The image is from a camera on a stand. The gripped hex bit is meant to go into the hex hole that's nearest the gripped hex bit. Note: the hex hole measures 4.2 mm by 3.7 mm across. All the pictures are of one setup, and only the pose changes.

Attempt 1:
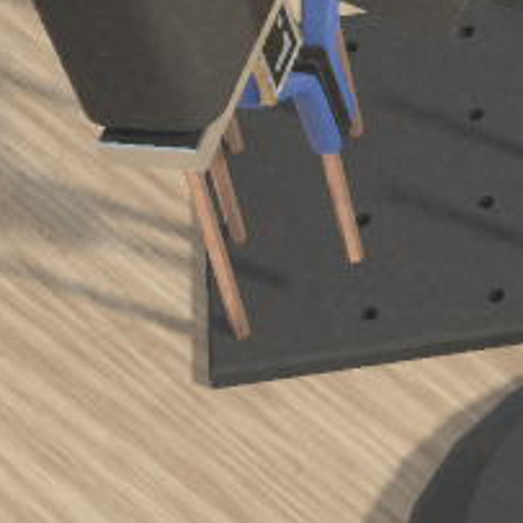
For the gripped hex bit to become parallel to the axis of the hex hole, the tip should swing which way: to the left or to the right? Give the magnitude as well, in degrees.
0°

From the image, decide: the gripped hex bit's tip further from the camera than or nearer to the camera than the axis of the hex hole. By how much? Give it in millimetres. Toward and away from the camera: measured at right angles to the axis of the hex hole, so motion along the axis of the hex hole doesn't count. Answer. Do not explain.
Further, 0.1 mm

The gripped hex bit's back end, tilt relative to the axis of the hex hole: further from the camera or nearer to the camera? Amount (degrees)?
0°

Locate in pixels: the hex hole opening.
[368, 313]

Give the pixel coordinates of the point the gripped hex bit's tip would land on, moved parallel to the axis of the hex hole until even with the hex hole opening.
[368, 313]

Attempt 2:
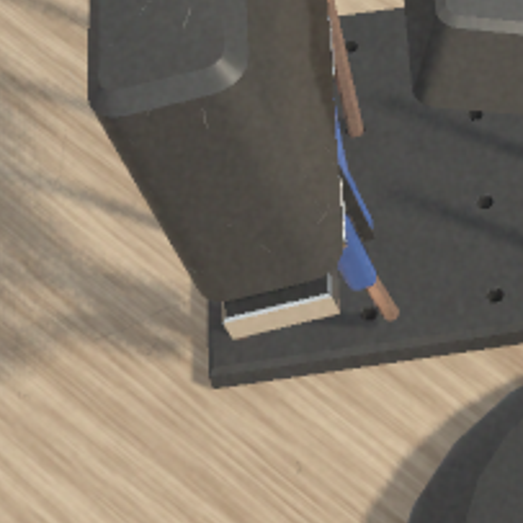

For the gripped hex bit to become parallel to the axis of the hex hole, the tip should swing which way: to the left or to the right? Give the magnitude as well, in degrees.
Left, 7°

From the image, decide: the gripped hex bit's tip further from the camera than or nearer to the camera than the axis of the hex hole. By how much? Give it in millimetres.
Nearer, 6.0 mm

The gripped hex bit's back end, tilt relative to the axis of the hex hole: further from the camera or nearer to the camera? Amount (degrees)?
Nearer, 17°

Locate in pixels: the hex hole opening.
[368, 313]

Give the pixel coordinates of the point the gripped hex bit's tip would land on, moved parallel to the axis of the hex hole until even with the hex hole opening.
[394, 328]

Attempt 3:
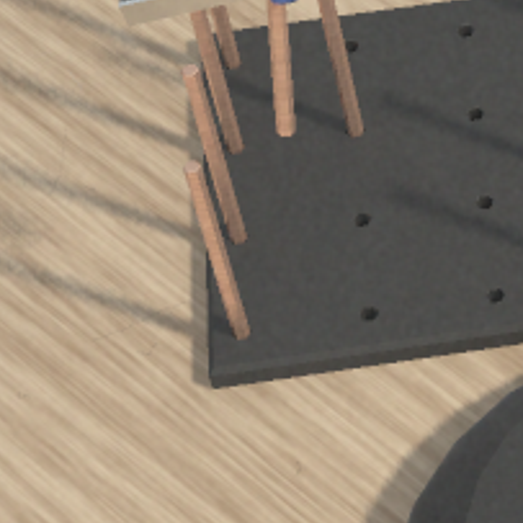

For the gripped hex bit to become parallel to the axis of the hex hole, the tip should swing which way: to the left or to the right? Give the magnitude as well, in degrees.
Right, 7°

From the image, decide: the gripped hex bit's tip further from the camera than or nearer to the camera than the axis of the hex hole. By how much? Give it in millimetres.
Nearer, 1.8 mm

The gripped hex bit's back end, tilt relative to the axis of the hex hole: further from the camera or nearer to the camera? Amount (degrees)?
Further, 2°

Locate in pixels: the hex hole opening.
[368, 313]

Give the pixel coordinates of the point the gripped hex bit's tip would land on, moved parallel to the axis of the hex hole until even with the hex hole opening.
[336, 328]
